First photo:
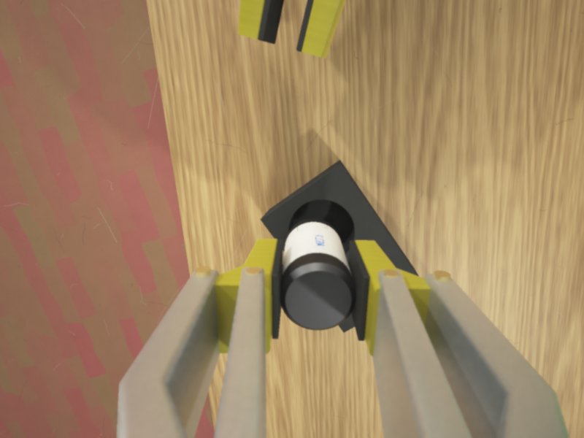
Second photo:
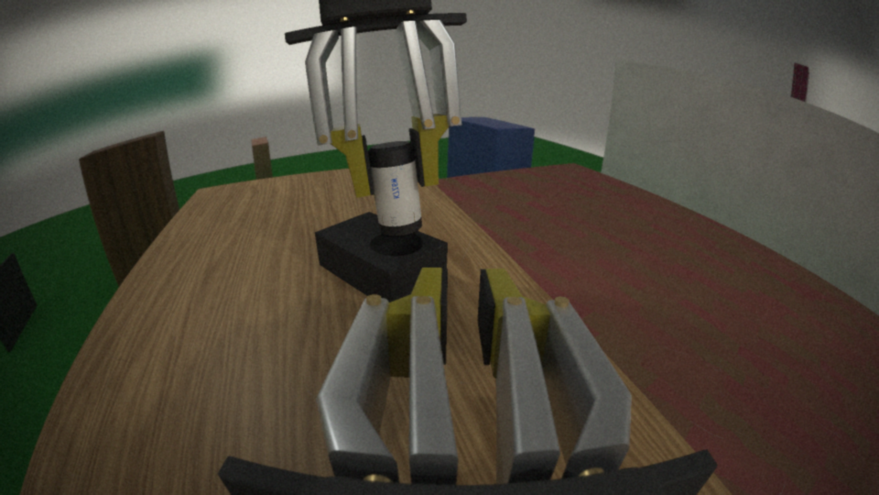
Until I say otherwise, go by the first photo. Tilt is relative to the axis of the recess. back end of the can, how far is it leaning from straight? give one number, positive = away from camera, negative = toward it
+3°

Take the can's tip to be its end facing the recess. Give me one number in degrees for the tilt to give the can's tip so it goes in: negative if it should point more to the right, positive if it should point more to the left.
-6°

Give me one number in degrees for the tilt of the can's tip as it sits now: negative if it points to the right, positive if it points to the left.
+6°

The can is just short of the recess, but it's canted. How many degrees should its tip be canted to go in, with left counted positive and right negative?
-6°

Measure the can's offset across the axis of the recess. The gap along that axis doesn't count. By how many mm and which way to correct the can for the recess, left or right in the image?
3 mm right

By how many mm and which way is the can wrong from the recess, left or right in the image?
3 mm left

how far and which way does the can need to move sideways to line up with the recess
3 mm right

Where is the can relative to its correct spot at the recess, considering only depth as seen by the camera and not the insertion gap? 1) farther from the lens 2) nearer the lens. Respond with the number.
1
